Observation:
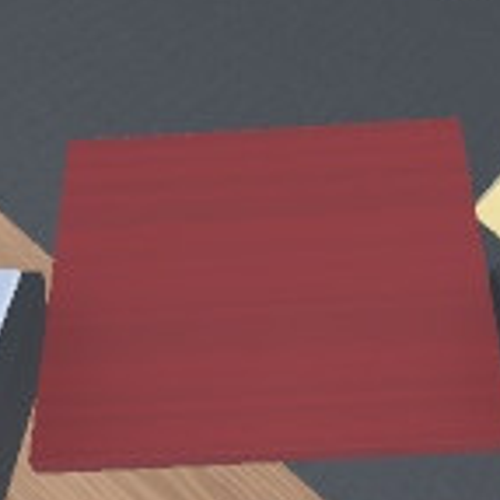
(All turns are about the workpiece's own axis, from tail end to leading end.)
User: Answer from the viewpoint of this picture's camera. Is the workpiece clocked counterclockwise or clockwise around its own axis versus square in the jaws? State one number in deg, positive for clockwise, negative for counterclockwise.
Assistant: -4

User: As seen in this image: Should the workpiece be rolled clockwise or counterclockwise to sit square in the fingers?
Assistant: clockwise

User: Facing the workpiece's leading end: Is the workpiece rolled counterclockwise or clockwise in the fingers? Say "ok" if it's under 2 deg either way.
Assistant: clockwise

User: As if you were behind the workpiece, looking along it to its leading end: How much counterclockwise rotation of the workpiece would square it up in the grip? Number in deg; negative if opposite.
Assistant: -4
